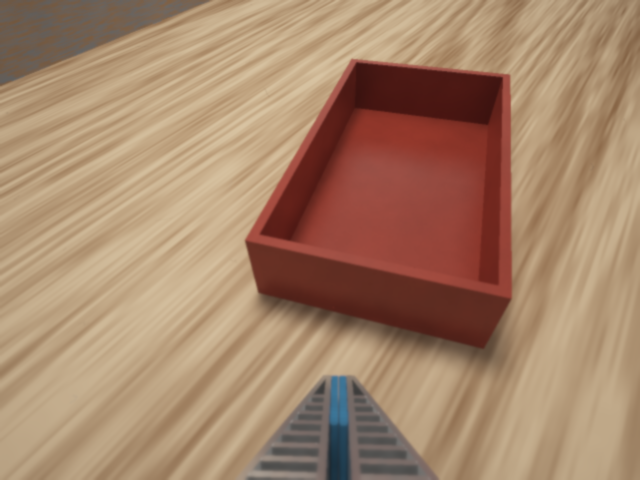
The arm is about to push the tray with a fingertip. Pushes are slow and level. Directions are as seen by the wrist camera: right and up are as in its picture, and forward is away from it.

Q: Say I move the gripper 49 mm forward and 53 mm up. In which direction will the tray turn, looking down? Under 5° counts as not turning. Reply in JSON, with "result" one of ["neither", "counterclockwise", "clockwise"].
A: {"result": "clockwise"}

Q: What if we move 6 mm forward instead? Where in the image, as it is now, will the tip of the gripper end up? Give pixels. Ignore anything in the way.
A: (338, 394)

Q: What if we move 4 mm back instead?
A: (338, 406)

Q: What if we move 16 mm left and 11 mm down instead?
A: (290, 435)

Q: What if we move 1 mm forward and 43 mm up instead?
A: (338, 270)

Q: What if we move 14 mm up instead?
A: (338, 359)
